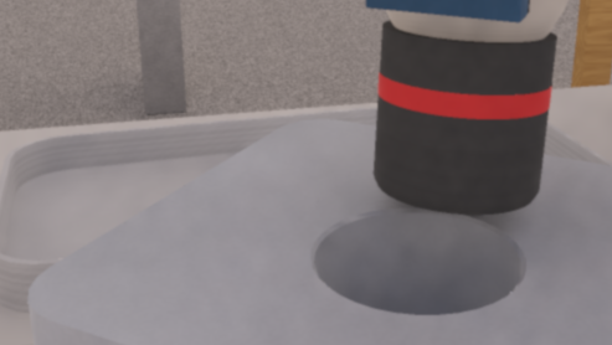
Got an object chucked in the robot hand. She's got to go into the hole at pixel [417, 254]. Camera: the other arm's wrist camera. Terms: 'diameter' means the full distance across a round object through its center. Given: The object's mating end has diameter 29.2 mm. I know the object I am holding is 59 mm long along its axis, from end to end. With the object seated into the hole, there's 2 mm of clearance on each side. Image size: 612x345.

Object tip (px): x=455, y=185
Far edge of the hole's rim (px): x=421, y=209
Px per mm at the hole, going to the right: 6.2
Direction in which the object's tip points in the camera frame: [-0.06, 0.97, 0.25]
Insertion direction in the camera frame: [-0.02, 0.94, 0.33]
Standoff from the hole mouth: 5.4 mm
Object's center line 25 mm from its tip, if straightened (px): x=462, y=48
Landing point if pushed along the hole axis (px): x=453, y=213
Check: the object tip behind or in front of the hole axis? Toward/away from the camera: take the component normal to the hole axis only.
Behind
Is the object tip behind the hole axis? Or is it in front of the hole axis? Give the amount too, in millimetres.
Behind, 15.9 mm
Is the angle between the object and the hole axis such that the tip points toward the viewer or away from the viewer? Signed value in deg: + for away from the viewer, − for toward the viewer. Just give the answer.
-5.0
